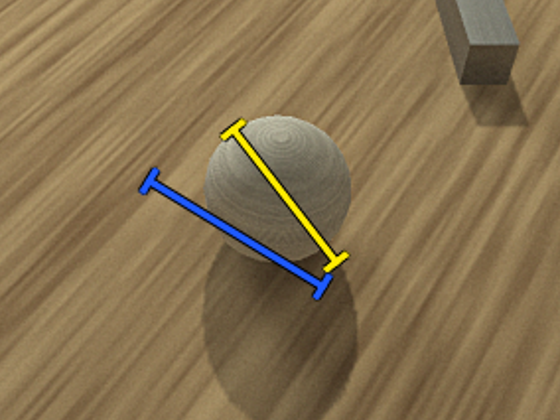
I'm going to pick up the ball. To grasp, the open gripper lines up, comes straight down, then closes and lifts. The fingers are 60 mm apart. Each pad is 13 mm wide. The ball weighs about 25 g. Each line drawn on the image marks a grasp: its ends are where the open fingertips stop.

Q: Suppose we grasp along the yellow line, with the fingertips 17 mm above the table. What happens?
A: It's held firmly, and lifts cleanly.
